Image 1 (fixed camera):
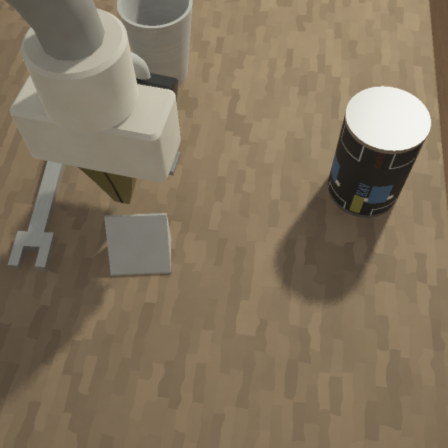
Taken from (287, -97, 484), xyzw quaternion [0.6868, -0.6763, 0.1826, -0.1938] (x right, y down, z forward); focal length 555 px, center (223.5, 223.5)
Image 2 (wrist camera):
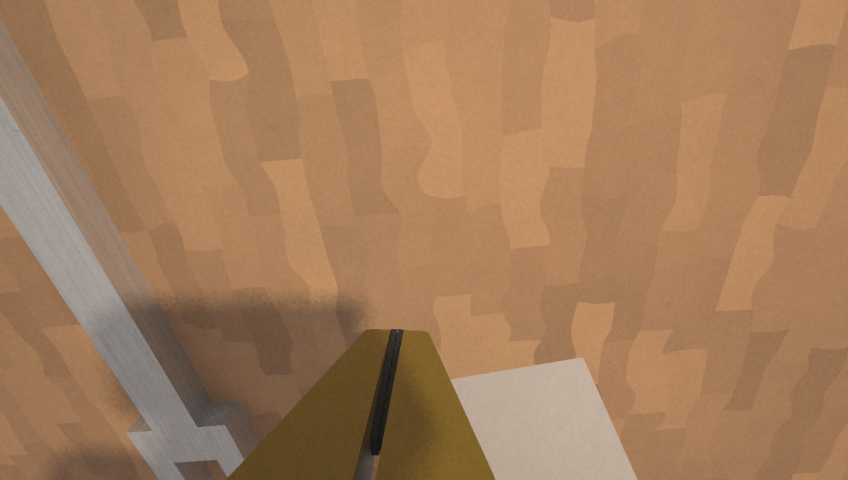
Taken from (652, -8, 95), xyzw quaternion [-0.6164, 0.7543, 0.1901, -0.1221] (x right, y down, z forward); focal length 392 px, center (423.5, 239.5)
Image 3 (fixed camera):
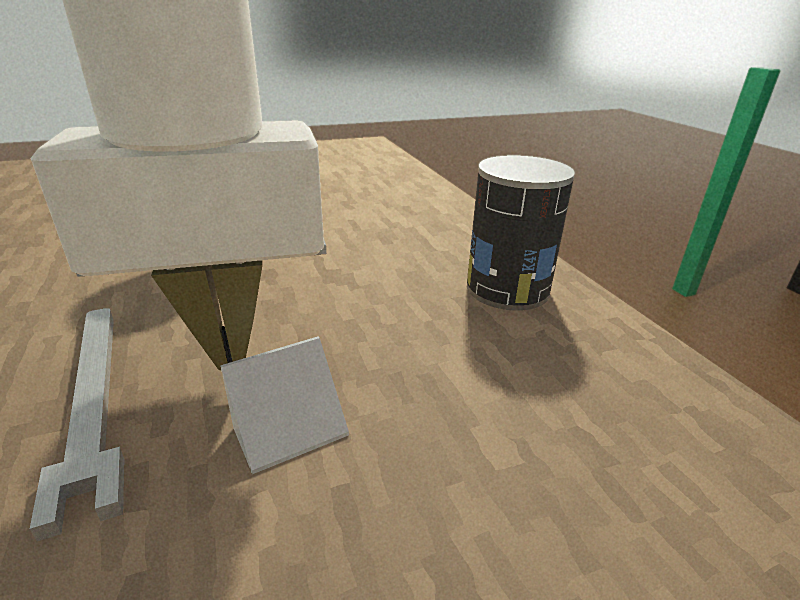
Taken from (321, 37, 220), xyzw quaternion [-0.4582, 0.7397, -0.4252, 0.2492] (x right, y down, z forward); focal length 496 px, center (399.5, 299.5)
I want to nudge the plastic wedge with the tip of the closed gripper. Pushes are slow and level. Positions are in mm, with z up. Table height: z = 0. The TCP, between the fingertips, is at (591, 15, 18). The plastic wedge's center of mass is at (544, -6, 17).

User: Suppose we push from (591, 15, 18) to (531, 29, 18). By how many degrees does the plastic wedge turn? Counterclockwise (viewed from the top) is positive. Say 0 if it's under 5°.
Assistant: 48
